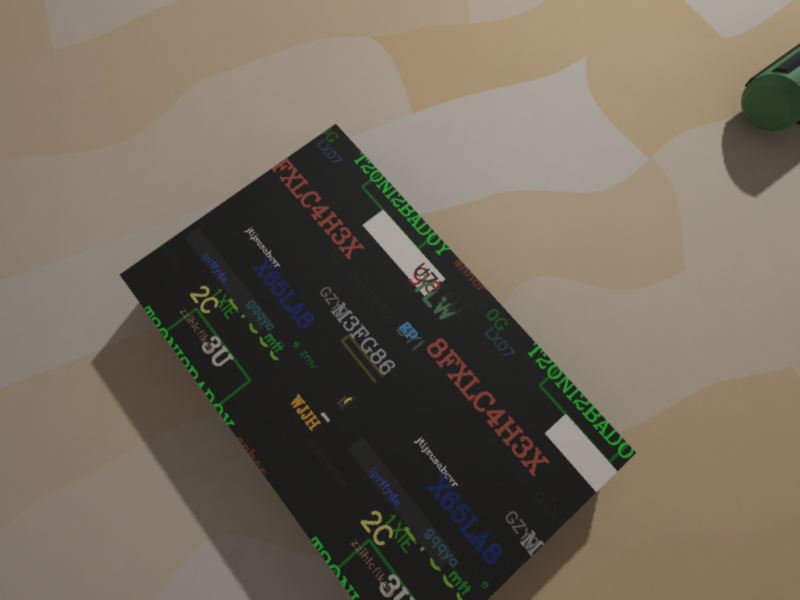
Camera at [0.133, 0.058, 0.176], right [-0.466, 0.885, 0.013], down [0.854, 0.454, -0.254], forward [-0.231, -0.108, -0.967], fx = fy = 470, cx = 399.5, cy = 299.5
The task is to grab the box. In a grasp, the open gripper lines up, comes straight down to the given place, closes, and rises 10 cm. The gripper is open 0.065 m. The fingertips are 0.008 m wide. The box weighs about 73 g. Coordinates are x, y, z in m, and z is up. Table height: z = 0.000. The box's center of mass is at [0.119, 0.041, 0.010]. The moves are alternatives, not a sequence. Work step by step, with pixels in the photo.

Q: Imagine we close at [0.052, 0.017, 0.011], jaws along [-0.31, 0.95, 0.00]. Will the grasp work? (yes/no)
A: Open fingertips: [316, 167] and [481, 194]
Their height above the table: 0.011 m
Way in: a finger hits the box at [313, 145].
Answer: no

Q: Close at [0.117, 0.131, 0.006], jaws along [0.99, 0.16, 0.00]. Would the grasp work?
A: Open fingertips: [585, 587] and [625, 392]
Their height above the table: 0.006 m
Way in: clear.
The fingers overlap it by 0.014 m from their tips.
They meet a corner or a slope.
That's too steep for friction to hold.
Answer: No.
